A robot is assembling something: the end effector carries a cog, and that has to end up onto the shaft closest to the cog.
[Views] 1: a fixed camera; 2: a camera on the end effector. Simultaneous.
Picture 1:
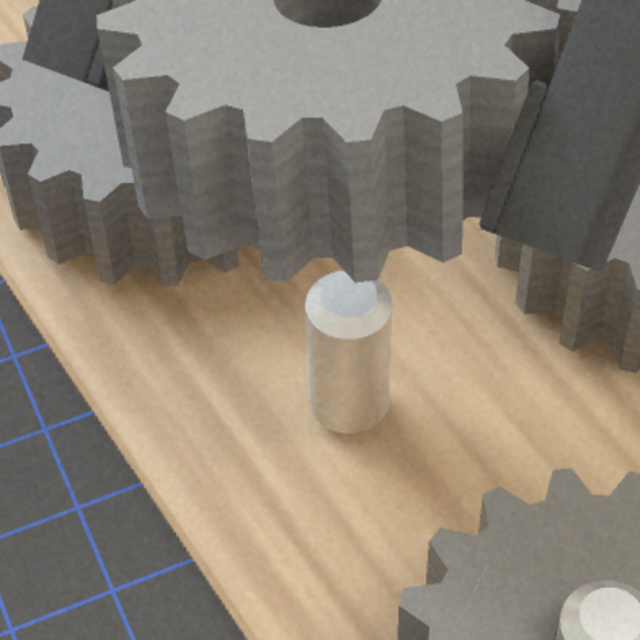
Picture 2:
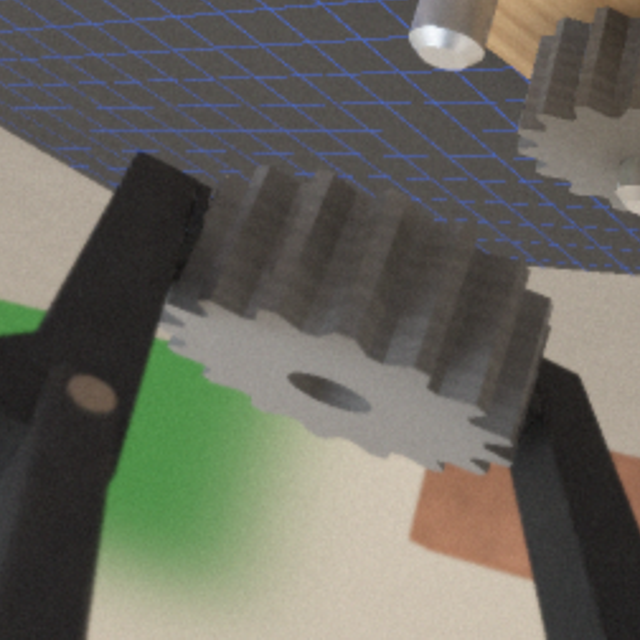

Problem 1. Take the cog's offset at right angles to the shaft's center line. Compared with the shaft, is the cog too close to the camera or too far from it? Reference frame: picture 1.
Too close
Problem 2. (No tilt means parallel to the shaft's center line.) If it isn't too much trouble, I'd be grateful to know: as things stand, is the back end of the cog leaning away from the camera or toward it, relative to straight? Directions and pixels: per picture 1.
Away
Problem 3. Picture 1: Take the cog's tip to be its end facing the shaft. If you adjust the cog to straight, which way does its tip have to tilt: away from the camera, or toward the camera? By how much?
Away from the camera, 8 degrees
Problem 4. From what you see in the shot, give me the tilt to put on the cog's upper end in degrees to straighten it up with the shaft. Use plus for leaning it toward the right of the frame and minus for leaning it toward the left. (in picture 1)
3°
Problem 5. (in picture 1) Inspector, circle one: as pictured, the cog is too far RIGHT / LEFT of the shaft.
Left
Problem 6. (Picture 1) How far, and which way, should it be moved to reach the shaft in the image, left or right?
1 mm right
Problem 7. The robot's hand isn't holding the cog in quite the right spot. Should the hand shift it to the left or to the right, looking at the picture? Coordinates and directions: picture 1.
It should shift it to the right.
